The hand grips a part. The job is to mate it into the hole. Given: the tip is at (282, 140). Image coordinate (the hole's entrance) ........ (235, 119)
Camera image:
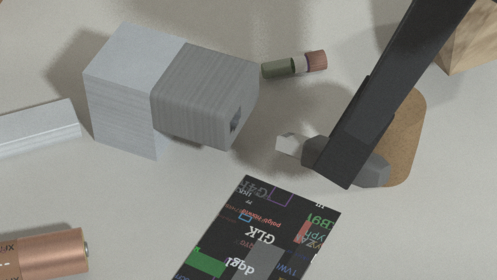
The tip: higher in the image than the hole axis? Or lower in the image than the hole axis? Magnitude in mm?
Lower, 2.7 mm
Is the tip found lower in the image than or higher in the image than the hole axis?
Lower
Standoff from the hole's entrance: 28.7 mm
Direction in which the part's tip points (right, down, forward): [-0.82, -0.29, 0.49]
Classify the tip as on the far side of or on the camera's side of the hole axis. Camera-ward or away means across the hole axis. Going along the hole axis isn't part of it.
Camera's side
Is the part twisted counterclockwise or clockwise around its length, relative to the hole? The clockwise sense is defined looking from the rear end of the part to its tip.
Clockwise
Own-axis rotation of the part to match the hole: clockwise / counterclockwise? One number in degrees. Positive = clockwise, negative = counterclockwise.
-29
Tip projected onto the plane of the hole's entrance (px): (225, 122)
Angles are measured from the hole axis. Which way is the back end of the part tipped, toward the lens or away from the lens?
Toward the lens
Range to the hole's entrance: 47.0 cm
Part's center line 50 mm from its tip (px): (378, 173)
